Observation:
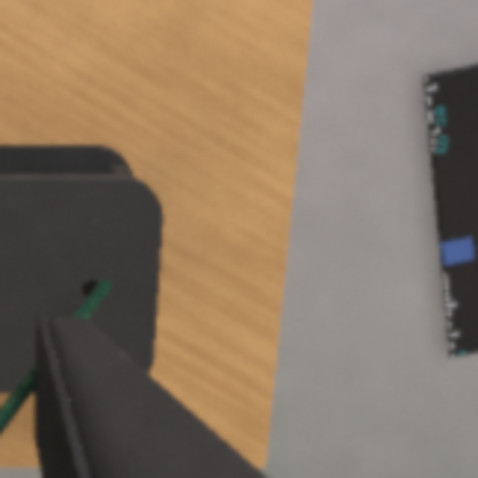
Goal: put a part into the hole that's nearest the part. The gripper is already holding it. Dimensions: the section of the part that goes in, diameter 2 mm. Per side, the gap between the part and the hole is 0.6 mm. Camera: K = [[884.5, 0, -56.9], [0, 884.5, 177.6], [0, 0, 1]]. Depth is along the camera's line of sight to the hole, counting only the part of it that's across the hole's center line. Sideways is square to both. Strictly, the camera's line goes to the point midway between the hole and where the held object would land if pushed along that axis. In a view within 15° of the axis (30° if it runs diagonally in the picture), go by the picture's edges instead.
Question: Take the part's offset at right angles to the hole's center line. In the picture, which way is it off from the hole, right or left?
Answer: right
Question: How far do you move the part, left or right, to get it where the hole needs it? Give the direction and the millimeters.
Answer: 3.6 mm left
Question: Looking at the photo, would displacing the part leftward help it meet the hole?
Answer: Yes
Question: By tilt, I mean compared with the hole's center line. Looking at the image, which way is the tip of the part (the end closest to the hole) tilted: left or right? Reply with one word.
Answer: right
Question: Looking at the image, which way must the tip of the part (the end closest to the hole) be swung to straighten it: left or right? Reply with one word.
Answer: left
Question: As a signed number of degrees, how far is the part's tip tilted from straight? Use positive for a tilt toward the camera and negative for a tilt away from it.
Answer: -14°
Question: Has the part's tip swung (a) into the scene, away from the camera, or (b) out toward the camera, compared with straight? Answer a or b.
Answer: a
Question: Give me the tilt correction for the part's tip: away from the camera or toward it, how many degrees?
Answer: Toward the camera, 14°
